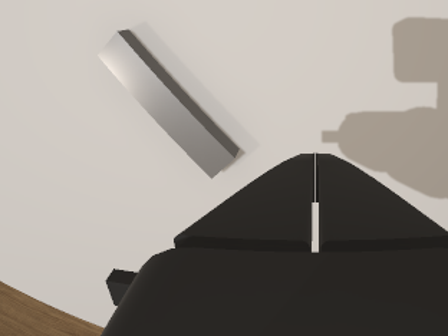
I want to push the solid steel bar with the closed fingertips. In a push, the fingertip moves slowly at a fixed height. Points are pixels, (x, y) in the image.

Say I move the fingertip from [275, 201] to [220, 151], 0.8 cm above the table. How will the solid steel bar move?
It slides along with almost no turn.
